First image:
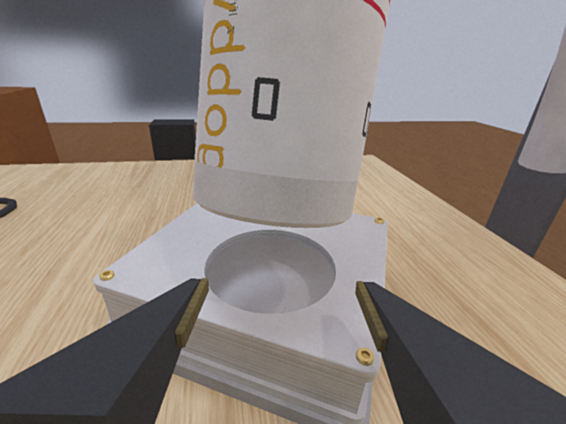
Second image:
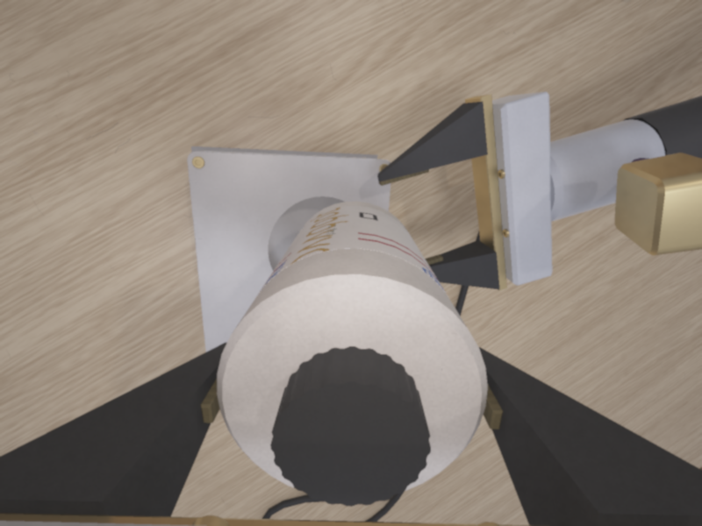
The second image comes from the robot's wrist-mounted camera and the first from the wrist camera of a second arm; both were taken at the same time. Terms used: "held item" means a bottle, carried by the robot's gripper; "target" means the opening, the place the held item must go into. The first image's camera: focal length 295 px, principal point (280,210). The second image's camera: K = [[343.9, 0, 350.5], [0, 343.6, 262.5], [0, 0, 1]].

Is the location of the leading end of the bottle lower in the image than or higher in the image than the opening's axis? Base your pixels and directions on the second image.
higher
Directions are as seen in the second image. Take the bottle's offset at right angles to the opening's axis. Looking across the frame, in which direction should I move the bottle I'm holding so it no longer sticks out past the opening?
To the left.
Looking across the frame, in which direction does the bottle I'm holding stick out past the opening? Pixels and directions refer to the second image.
To the right.
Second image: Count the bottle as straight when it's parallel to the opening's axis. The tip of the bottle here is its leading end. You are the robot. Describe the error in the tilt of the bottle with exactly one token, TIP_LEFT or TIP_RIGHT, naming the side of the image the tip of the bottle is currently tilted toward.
TIP_RIGHT
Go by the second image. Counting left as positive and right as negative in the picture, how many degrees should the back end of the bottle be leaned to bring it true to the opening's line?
-17°
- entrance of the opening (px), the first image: (270,263)
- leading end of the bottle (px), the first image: (272,207)
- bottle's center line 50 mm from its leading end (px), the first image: (288,79)
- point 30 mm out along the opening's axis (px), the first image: (272,211)
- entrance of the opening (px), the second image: (321,249)
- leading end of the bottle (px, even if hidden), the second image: (353,261)
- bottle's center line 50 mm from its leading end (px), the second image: (353,302)
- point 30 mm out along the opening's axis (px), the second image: (332,264)
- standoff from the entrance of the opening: 37.6 mm
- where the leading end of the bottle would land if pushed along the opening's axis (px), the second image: (337,243)
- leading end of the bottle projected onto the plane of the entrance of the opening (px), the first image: (270,277)
